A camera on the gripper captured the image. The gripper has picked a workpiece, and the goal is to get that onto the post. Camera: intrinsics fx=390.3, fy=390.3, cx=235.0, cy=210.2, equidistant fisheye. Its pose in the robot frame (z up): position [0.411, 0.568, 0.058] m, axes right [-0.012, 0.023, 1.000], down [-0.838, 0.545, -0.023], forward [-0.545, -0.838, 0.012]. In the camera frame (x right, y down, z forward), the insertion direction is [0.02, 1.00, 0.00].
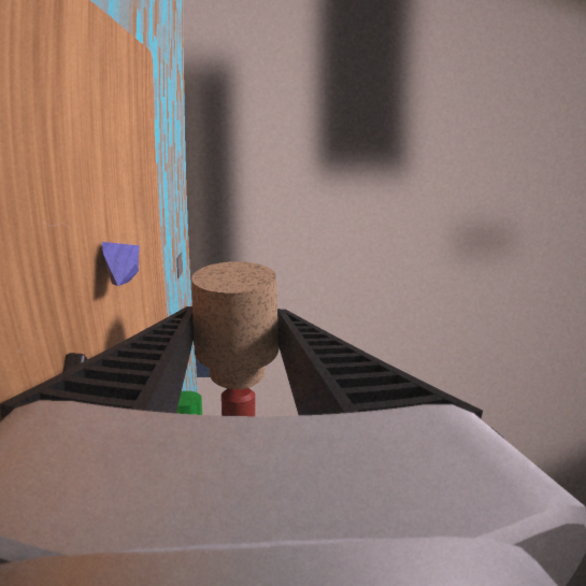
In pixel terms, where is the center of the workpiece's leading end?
(237, 373)
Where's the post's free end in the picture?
(238, 391)
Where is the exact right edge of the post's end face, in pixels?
(251, 390)
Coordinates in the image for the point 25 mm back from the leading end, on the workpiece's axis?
(235, 328)
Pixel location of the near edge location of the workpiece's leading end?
(237, 389)
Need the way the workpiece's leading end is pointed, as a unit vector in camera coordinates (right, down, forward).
[0.03, 0.98, 0.21]
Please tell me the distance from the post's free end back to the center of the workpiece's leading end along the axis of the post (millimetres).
10
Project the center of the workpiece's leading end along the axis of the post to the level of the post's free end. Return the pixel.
(237, 391)
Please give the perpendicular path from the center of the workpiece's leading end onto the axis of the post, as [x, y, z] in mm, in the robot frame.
[0.0, 0.0, 0.2]
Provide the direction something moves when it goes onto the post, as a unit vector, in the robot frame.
[-0.84, 0.54, 0.00]
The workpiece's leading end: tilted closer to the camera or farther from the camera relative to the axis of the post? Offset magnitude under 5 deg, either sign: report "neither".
Farther
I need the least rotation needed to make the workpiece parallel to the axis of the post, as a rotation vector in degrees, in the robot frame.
[0, -1, -12]
